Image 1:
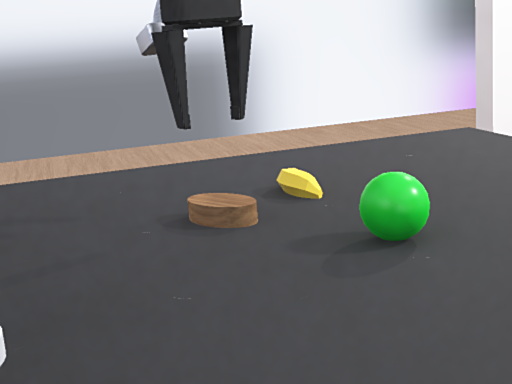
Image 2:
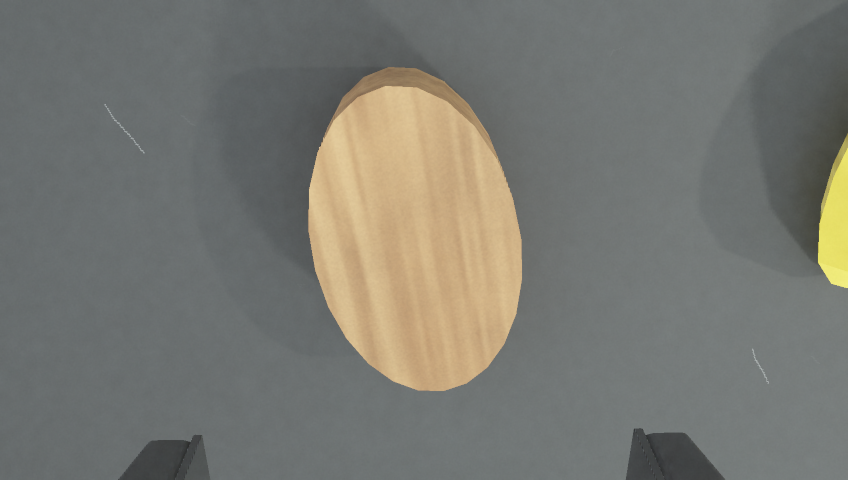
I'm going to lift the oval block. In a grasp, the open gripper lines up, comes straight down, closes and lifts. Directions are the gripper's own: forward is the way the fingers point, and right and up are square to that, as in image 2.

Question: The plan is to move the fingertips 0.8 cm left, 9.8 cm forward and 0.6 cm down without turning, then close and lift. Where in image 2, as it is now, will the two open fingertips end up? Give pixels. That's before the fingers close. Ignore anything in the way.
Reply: [278, 234] and [500, 232]

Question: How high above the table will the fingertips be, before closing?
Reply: 0.7 cm

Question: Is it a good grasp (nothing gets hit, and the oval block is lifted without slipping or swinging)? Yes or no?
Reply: No
